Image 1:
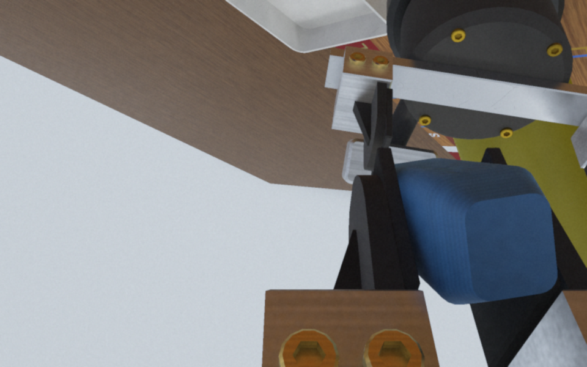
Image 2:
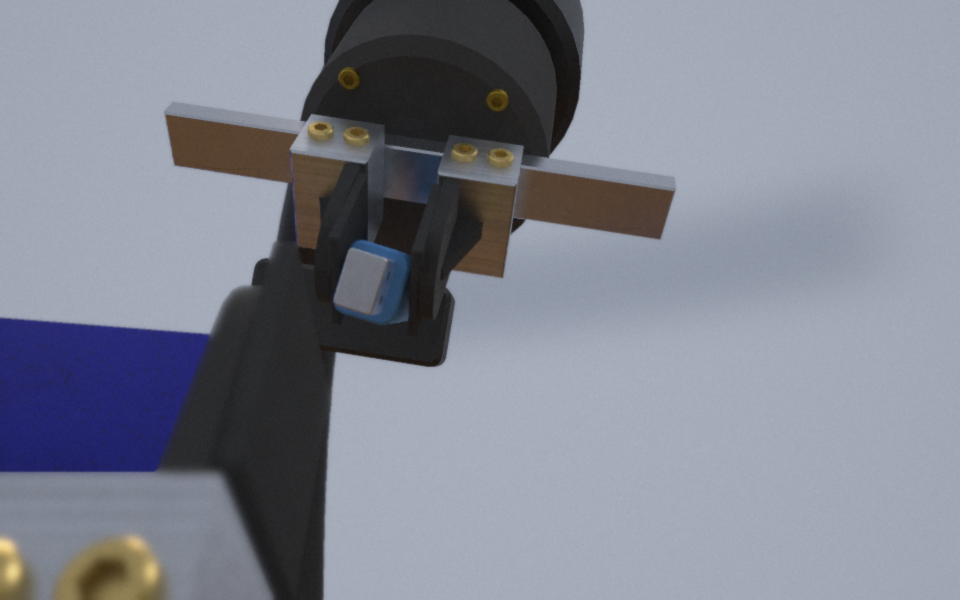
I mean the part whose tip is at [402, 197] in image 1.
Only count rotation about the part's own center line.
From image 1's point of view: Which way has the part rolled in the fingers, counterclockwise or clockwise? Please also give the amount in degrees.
counterclockwise, 8 deg
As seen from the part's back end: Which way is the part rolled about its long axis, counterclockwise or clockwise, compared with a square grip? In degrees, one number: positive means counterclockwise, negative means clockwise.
8
